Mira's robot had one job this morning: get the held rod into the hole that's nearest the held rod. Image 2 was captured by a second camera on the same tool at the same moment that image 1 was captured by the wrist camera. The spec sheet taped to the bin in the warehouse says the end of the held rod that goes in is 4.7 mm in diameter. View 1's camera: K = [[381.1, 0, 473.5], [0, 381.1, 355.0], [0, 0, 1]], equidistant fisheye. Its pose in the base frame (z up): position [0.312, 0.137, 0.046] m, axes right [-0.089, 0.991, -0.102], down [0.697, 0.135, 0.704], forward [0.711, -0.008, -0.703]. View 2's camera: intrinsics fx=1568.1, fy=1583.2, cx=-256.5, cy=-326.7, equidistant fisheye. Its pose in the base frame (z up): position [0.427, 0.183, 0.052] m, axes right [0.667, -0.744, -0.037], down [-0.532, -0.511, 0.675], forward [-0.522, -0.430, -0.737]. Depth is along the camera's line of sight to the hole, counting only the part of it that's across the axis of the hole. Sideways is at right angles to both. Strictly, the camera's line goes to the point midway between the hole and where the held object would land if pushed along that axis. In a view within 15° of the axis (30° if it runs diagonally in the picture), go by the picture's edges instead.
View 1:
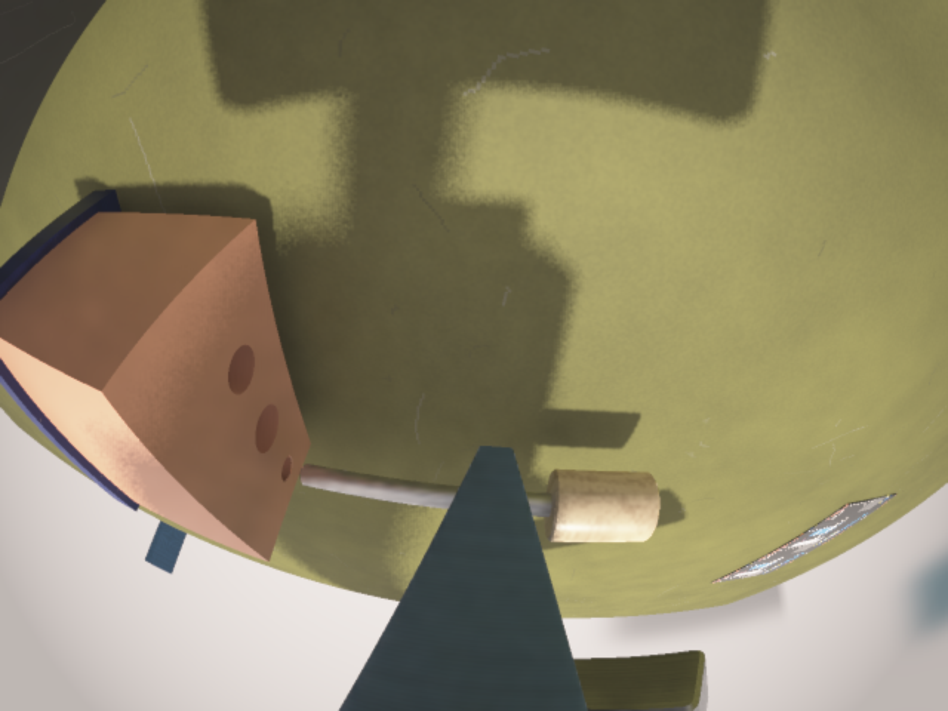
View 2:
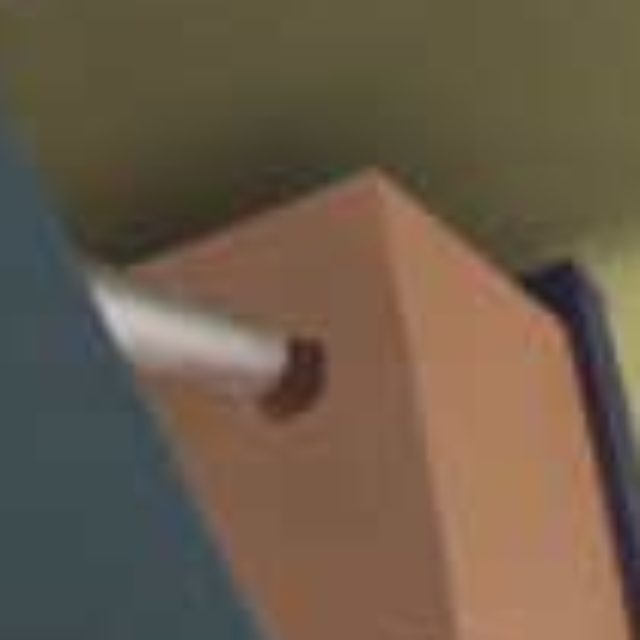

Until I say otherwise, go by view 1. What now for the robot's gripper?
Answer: Tilt the held rod's back end 3° down in the image and 9° away from the camera, pivoting on its tip. Then guide it straight in.
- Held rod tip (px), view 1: (303, 473)
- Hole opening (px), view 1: (287, 468)
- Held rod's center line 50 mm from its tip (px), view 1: (548, 505)
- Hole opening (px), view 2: (287, 375)
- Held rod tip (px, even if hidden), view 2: (261, 359)
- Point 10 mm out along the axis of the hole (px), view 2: (208, 333)
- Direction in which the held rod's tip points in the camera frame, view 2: [0.80, 0.46, 0.38]
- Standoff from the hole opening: 3.8 mm
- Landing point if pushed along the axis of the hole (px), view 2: (289, 374)
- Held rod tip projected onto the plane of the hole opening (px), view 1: (287, 469)
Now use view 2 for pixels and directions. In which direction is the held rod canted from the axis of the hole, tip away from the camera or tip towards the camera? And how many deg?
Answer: Towards, 7°
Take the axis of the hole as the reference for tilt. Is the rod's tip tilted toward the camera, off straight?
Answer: Yes.
